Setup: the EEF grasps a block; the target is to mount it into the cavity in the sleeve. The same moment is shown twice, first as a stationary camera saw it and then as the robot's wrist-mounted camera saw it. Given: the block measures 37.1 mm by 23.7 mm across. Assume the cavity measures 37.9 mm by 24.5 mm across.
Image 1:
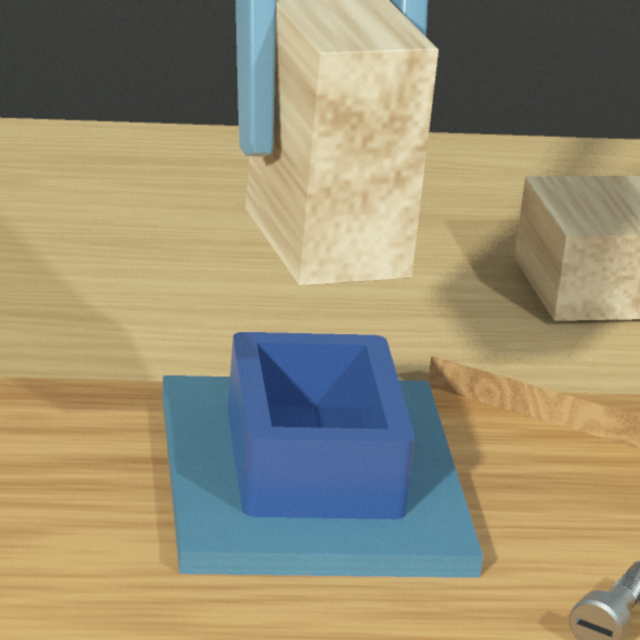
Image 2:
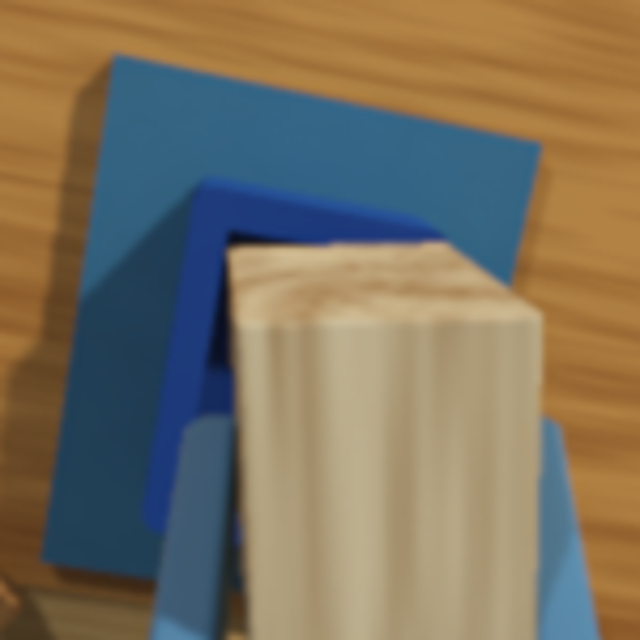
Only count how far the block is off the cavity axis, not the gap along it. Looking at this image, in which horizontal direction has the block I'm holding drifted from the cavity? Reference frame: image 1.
To the left.
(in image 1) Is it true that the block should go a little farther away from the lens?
Yes
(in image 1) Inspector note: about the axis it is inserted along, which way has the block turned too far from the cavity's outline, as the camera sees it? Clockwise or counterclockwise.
counterclockwise
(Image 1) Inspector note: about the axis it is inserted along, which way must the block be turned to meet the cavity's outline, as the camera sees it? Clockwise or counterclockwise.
clockwise
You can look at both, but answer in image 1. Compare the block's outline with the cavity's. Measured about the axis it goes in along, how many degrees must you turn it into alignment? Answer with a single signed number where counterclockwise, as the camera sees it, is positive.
-12 degrees
